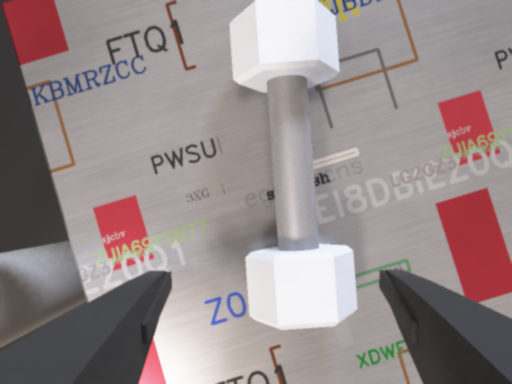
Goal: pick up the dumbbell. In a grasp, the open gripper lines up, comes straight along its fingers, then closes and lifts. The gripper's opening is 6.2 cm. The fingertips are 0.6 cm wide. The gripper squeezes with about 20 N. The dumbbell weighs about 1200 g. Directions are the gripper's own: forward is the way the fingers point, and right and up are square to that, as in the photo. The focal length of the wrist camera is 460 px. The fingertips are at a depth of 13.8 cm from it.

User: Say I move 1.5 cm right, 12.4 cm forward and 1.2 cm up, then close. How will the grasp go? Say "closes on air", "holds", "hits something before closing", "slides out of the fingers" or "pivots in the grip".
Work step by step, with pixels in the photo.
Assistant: Open fingertips: (239, 167) and (350, 166)
Their height above the table: 4.4 cm
Way in: clear.
Between the pads: nothing. They close 0.4 cm short of it.
Answer: closes on air

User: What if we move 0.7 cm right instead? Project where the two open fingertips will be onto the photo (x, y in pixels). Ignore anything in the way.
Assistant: (194, 279) and (401, 278)

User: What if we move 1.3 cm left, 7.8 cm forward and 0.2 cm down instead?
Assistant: (174, 215) and (307, 214)
